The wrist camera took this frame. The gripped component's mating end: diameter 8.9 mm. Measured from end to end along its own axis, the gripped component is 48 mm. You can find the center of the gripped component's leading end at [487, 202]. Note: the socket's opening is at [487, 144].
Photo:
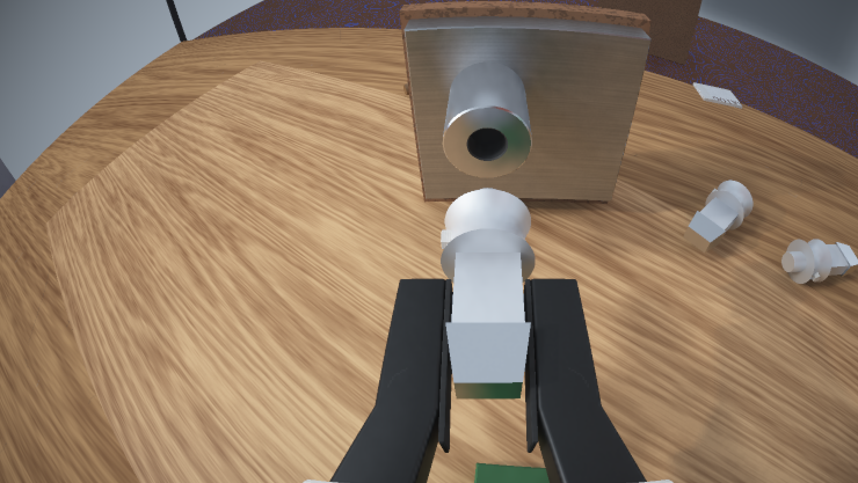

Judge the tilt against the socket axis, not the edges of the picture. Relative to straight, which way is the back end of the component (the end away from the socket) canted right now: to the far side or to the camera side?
Camera side
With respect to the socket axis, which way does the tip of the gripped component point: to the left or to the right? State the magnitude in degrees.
0.1° left
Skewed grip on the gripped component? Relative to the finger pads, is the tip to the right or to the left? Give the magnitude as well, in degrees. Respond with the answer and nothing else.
0.1° left
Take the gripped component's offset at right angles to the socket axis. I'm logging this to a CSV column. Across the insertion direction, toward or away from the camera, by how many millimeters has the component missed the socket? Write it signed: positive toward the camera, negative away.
-2.6
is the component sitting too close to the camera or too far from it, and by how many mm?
too far from the camera, 2.6 mm
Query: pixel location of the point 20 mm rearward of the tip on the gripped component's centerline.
[488, 263]
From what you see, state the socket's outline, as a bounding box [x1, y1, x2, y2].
[468, 129, 506, 159]
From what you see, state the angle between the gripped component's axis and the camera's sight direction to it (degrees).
39.0
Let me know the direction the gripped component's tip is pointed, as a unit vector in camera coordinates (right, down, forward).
[0.00, -0.81, 0.59]
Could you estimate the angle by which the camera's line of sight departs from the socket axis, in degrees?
34.4
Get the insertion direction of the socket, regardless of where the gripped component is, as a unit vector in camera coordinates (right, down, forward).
[0.00, -0.84, 0.55]
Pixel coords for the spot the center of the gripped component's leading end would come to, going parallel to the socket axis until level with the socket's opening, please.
[488, 152]
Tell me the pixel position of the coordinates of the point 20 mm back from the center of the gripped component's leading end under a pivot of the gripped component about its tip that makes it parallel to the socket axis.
[487, 267]
